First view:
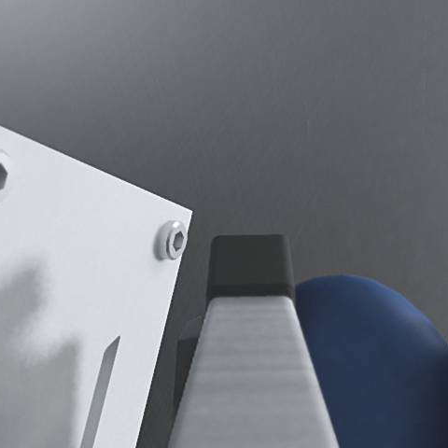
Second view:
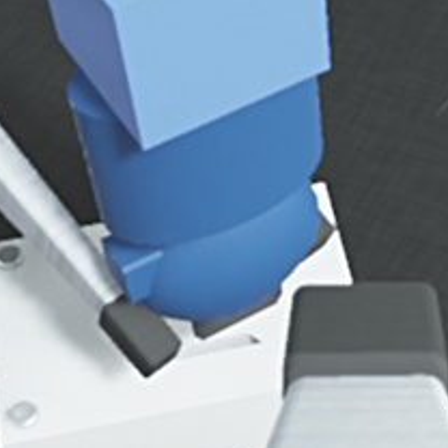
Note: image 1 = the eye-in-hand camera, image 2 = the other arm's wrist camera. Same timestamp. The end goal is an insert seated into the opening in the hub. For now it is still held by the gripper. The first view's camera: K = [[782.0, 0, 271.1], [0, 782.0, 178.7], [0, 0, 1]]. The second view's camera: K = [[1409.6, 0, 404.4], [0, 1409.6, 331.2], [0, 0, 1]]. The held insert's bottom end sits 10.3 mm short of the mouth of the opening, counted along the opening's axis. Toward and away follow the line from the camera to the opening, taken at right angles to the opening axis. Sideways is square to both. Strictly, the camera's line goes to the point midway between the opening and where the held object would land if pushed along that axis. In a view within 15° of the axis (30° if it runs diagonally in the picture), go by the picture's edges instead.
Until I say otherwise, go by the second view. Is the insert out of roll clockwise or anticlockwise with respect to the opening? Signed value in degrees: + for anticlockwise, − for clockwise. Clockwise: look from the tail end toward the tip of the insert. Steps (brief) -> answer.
Across its tip, its midline runs from [200, 337] to [273, 300]
Matched to the opening, that would run from [195, 326] to [278, 310]
So it's rolled about 20° anticlockwise
Answer: +20

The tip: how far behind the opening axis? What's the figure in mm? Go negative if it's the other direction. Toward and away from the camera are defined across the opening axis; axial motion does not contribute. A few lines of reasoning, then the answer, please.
The second view: tip at [237, 318], opening at [211, 346]
The first view: tip at [179, 382], opening at [96, 407]
Let g be the gap along the axis, d the offset away from the second view's camera, and s the offset to the right in the second view
s ≈ 5.9 mm
In the second view it looks 4.4 mm out along the axis: 0.61 g + 0.79 d - 0.01 s = 4.4
In the first view it looks 9.5 mm out along the axis: 0.86 g - 0.51 d - 0.09 s = 9.5
Solving: g = 10.3 mm, d = -2.3 mm
Answer: -2.3

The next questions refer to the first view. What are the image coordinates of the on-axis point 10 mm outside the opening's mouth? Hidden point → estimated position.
[158, 426]

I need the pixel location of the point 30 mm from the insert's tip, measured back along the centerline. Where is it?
[392, 441]

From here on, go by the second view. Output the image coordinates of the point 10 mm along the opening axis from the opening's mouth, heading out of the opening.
[205, 315]

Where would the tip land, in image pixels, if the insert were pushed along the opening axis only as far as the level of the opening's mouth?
[242, 350]

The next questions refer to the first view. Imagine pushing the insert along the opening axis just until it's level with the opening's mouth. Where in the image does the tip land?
[116, 364]
